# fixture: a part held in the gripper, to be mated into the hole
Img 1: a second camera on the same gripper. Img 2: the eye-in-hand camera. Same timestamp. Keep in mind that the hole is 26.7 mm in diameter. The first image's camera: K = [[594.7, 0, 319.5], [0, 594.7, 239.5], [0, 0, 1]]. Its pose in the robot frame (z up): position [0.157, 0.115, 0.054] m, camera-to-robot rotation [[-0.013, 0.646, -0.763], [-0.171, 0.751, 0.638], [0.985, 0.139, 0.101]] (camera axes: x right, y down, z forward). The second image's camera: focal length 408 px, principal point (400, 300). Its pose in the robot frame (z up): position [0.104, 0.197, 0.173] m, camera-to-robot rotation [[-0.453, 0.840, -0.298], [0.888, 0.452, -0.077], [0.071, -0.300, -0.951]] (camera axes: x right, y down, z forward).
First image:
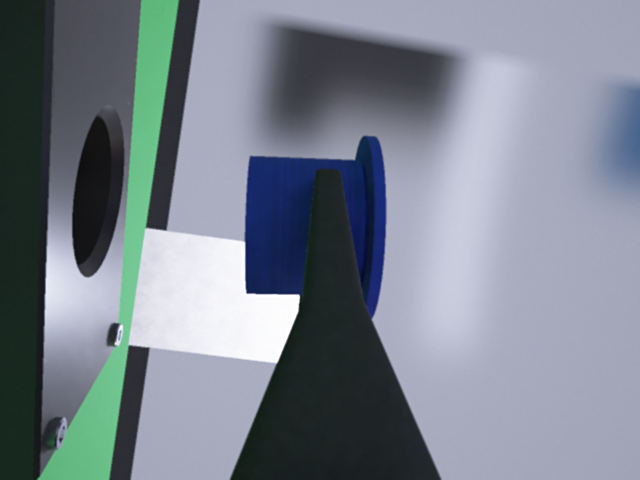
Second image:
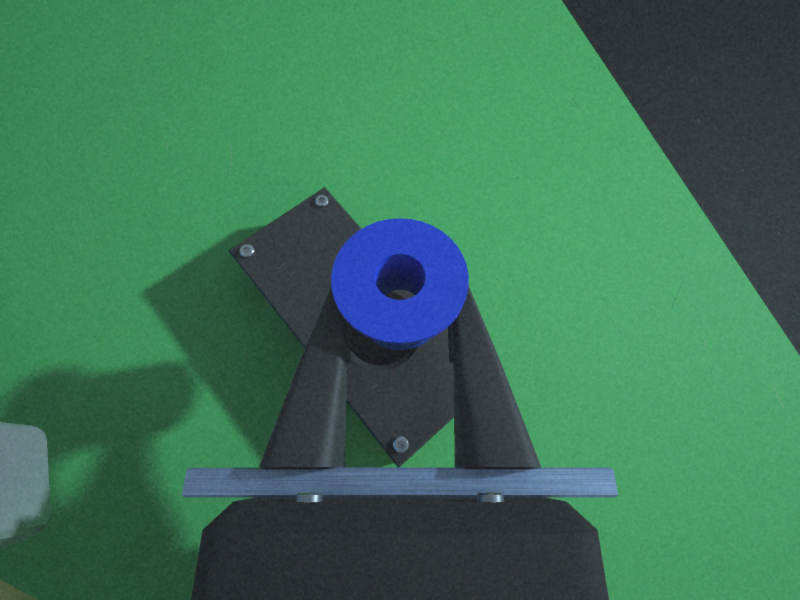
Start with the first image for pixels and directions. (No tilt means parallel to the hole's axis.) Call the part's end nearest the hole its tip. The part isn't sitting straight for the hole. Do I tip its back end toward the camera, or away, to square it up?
Away
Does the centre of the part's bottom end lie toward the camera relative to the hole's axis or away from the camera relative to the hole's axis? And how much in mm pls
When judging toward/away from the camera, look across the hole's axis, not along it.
Away, 5 mm
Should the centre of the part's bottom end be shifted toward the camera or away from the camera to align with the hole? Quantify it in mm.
Toward, 5 mm
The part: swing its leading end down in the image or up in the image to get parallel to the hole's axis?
Up
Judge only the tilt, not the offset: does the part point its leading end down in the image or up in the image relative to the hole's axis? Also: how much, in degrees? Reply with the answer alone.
Down, 6 degrees
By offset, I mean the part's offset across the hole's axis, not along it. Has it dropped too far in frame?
Yes
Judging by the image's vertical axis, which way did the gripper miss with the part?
Down
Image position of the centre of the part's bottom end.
(248, 225)
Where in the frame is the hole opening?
(101, 192)
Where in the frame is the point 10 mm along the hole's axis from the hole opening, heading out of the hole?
(158, 200)
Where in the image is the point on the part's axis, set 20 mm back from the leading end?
(352, 228)
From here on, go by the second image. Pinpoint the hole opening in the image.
(380, 328)
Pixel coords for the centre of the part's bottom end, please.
(400, 309)
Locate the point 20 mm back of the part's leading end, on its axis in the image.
(400, 281)
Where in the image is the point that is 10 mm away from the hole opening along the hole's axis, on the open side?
(381, 322)
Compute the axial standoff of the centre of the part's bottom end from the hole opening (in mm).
27 mm
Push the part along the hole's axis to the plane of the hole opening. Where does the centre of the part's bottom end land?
(394, 328)
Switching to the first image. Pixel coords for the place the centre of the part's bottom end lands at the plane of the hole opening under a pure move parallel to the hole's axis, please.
(107, 205)
